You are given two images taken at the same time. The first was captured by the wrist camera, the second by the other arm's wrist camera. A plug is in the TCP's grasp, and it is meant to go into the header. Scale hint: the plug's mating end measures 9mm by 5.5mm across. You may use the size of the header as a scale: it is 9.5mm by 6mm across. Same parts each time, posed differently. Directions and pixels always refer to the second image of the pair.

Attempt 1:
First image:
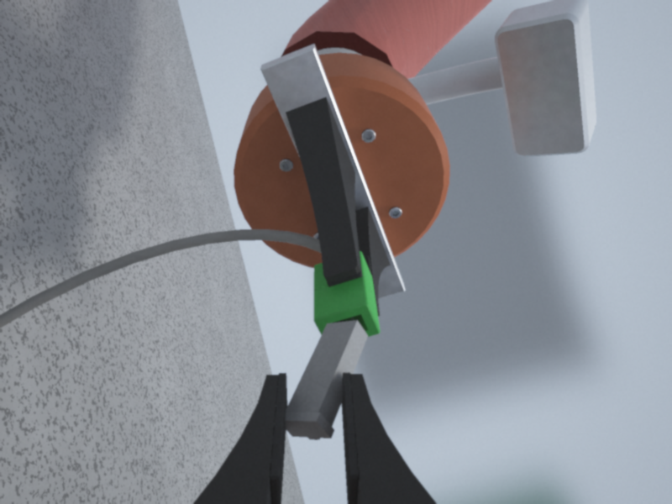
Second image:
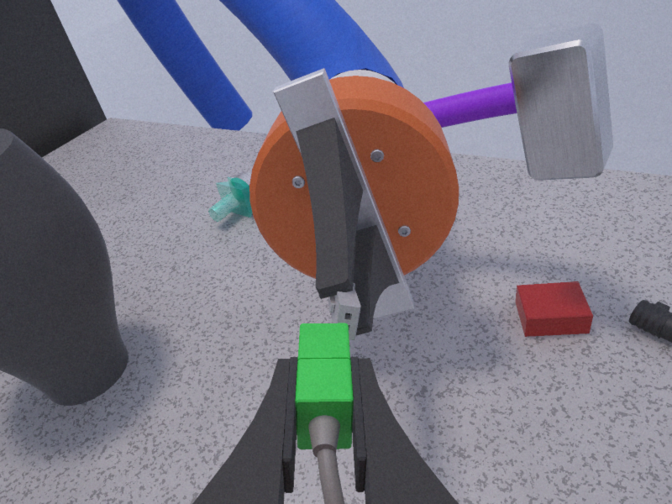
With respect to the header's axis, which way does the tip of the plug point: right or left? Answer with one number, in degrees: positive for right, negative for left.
1
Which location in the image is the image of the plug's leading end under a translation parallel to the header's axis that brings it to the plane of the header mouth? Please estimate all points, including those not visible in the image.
[348, 340]
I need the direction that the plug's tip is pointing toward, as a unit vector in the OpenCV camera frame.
[0.03, 0.13, -0.99]

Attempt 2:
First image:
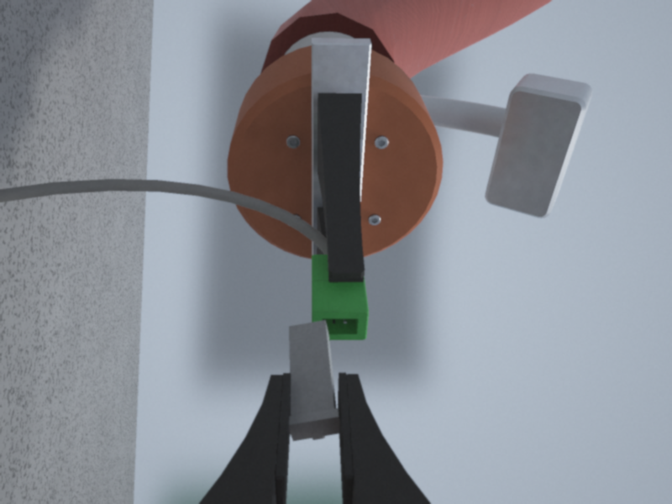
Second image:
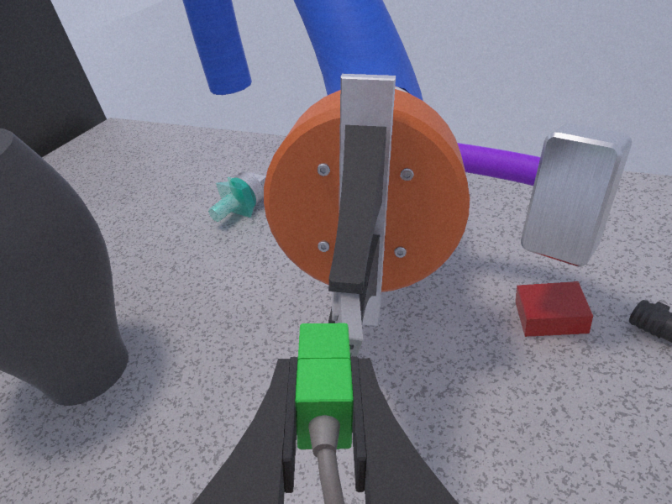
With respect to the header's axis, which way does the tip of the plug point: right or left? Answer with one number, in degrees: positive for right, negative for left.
0
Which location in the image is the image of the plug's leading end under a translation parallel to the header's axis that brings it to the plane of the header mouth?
[350, 370]
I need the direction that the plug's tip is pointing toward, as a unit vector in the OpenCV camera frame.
[0.02, 0.56, -0.83]
